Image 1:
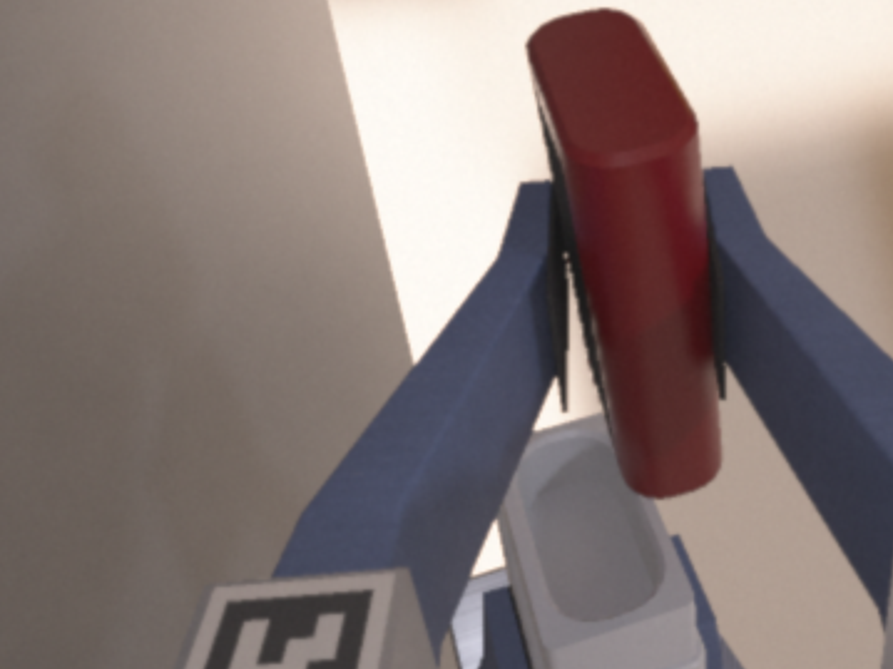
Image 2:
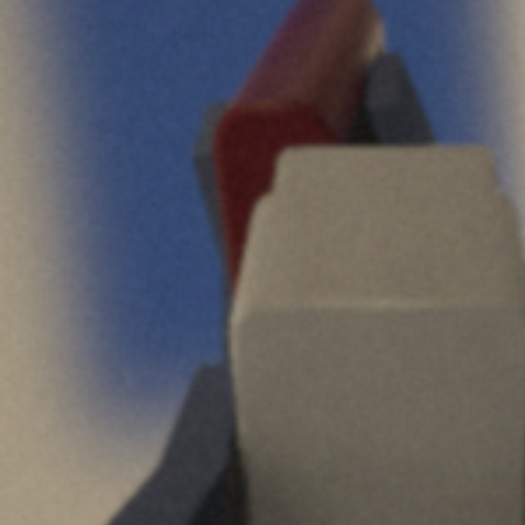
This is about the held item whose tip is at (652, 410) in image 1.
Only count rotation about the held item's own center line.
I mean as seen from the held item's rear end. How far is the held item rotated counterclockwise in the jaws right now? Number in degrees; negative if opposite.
12

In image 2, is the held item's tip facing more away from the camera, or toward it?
Toward

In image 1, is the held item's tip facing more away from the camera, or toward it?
Away
